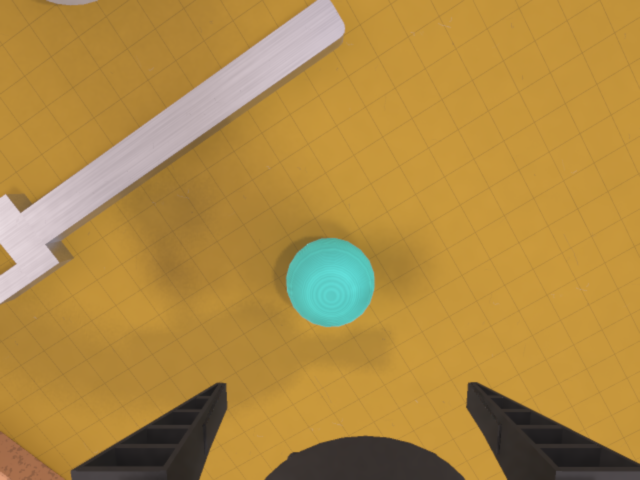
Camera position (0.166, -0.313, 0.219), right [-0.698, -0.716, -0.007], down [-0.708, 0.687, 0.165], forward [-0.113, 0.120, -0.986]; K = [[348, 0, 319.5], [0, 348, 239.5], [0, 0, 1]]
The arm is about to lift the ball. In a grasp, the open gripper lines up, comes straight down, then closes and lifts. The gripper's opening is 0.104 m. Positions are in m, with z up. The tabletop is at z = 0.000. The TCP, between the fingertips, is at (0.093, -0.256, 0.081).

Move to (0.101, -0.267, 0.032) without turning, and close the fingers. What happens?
It slips out as the fingers close.

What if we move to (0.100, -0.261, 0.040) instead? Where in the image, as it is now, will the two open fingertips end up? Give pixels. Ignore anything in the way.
(244, 336) and (434, 336)

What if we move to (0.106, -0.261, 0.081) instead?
(213, 367) and (456, 367)

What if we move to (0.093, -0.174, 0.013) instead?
(168, 412) and (327, 412)

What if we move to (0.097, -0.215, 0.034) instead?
(194, 388) and (374, 388)
